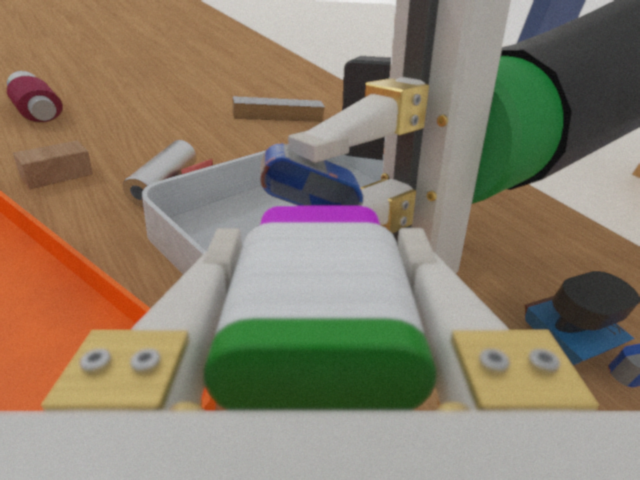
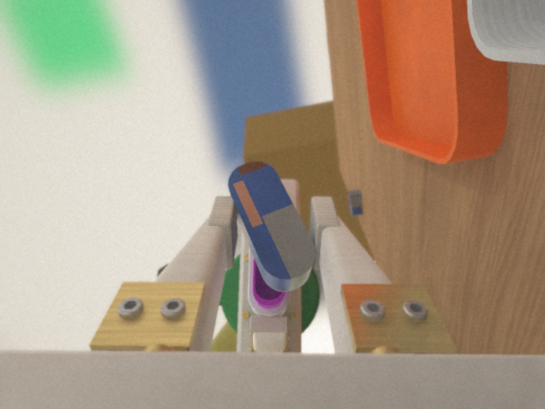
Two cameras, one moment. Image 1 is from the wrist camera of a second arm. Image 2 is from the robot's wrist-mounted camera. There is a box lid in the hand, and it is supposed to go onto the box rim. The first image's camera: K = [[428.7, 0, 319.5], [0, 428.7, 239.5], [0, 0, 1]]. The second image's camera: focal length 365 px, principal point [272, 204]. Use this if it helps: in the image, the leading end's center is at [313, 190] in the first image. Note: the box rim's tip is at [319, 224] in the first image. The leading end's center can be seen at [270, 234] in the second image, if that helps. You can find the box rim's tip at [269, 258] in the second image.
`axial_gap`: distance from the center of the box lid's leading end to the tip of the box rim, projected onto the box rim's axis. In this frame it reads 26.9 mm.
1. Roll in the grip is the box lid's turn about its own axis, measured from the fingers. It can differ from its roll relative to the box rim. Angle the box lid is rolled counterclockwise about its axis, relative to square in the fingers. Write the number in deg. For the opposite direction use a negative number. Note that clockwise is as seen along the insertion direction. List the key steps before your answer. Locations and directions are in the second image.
Across its leading end, its midline runs from [247, 244] to [291, 225]
Square in the fingers, that would run from [246, 234] to [294, 235]
So it's rolled about 24° counterclockwise
So: 24
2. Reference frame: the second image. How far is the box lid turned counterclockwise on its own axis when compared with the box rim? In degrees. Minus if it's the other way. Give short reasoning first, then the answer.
Across its leading end, its midline runs from [247, 244] to [291, 225]
Matched to the box rim, that would run from [246, 234] to [294, 235]
So it's rolled about 24° counterclockwise
So: 24
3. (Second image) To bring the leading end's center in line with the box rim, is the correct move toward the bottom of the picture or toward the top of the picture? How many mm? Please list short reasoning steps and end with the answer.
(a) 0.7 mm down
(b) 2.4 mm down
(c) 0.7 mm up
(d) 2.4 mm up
Leading end at [270, 234], box rim at [269, 258]
Gap along the axis ≈ 26.9 mm
Pushed straight on, it lands at [270, 252]
Its miss has a component of 5.9 px toward the top of the picture
Scale that way ≈ 2.49 px/mm
Offset = 5.9 / 2.49 = 2.4 mm
So: b
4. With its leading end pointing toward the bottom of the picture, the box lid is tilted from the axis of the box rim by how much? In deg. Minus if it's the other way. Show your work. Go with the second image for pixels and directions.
Leading end at [270, 234]
10 mm back along its center line: [269, 222]
If it were straight, that would be at [269, 226]
The difference has a component of 3.4 px toward the top of the picture
At about 3.16 px/mm, that's 3.4 / 3.16 = 1.1 mm
Its back end leans asin(1.1 / 10) = 6° that way, so its leading end points toward the bottom of the picture
So: 6
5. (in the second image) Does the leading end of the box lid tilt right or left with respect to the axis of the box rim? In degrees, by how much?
0°
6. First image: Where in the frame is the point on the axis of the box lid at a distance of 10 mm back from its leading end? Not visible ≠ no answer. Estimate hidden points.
[310, 179]
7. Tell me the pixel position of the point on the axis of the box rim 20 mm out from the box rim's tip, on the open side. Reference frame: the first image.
[319, 197]
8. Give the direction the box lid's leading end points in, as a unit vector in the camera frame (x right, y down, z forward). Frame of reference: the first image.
[0.11, 0.50, -0.86]
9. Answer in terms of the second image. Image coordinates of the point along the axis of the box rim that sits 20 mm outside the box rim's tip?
[269, 246]
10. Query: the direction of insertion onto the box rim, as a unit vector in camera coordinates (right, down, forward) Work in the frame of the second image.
[0.00, 0.34, 0.94]
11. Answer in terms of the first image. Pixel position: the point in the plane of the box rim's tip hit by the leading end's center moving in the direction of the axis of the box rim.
[312, 225]
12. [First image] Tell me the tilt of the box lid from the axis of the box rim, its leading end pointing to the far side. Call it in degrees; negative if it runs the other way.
0
